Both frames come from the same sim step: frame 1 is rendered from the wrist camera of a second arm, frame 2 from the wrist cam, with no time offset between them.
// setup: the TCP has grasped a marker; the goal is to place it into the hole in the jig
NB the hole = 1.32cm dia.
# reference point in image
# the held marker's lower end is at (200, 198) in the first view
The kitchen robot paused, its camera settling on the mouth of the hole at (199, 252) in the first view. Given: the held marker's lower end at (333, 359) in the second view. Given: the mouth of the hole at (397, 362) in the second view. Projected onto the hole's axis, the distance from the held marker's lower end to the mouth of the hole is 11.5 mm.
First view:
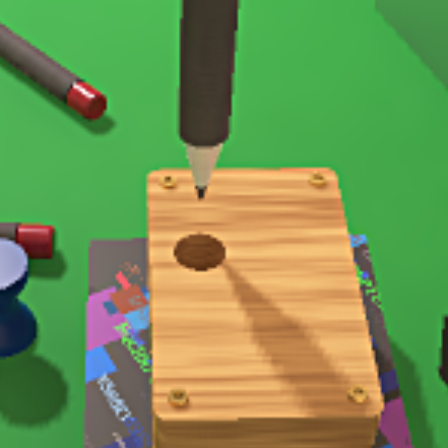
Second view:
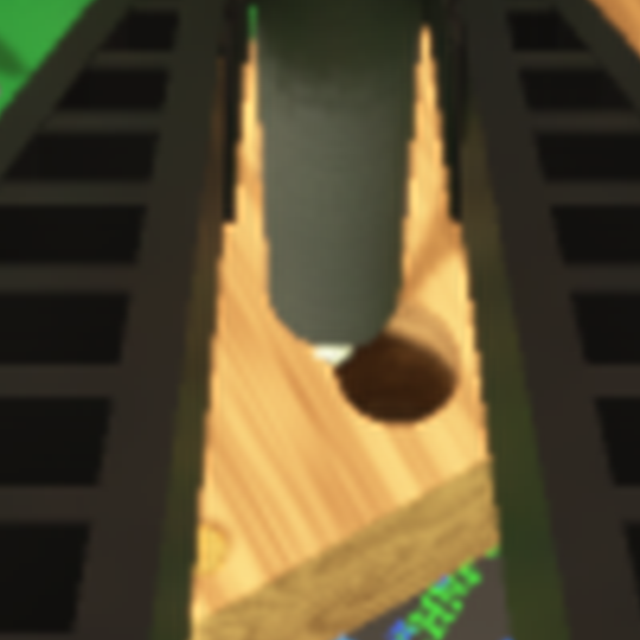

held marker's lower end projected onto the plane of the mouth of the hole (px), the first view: (199, 231)
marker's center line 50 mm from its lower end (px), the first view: (208, 23)
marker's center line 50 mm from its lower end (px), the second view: (336, 159)
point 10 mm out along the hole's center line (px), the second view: (399, 330)

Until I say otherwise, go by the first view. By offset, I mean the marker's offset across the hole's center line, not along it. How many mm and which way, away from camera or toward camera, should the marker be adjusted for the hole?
7.4 mm toward the camera.

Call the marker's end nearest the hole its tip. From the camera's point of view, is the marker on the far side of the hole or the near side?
The far side
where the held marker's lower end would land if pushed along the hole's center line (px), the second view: (332, 396)
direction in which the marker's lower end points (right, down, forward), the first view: [-0.01, 0.65, 0.76]

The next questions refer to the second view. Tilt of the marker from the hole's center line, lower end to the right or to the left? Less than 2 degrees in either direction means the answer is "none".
none

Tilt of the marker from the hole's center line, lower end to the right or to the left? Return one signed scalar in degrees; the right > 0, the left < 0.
0
